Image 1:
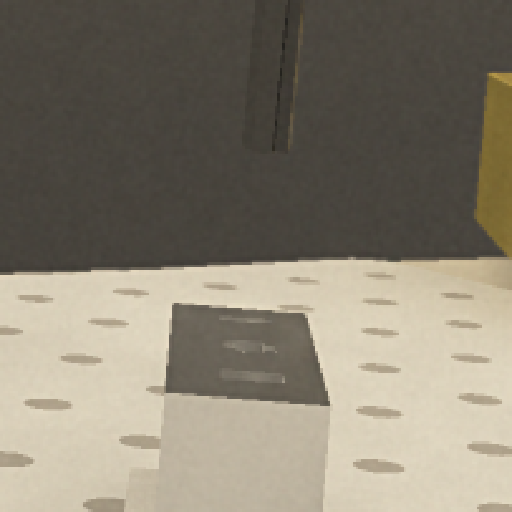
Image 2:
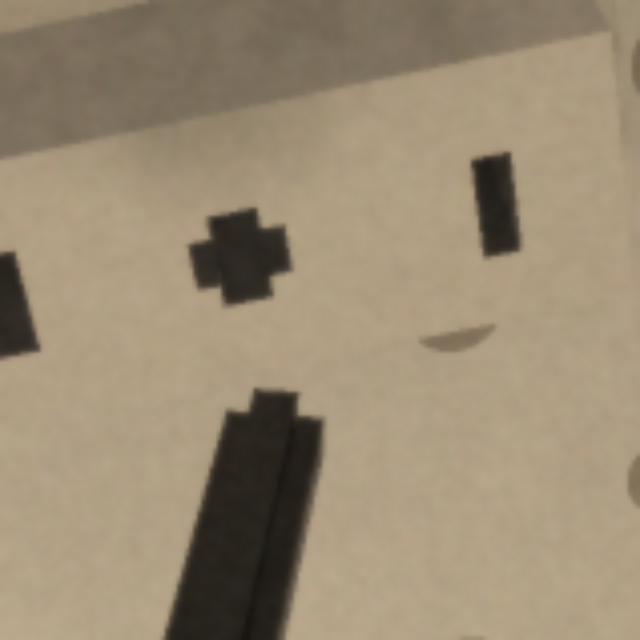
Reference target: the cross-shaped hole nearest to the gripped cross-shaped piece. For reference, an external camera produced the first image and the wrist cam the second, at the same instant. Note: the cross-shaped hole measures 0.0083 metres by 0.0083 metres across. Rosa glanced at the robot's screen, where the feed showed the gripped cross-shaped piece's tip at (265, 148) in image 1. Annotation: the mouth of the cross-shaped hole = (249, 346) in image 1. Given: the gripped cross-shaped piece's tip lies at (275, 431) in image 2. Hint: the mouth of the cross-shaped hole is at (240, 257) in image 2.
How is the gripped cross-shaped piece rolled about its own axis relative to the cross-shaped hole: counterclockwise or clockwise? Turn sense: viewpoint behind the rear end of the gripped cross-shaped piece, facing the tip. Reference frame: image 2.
Clockwise

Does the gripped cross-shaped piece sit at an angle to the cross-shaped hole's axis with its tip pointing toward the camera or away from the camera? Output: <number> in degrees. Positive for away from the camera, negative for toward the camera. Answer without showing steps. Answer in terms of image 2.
-1

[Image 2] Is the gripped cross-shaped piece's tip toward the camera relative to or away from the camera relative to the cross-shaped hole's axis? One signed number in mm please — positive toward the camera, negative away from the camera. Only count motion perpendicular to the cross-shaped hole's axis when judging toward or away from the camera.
0

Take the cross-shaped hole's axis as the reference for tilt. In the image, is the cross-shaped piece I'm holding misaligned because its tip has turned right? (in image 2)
Yes

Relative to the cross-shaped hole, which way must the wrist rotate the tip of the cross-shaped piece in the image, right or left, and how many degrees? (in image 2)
Left, 11 degrees
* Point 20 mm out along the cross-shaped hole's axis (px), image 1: (259, 220)
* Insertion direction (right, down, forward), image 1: [-0.08, 1.00, 0.04]
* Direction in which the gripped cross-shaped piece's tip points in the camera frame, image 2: [0.17, -0.64, 0.75]
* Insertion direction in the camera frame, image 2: [-0.02, -0.61, 0.79]
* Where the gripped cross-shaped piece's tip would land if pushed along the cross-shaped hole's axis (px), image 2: (251, 256)
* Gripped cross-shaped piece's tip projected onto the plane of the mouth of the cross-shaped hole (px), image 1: (249, 345)

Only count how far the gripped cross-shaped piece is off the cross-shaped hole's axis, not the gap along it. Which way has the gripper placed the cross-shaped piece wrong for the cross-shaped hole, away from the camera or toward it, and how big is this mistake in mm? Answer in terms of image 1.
Away from the camera, 1 mm.
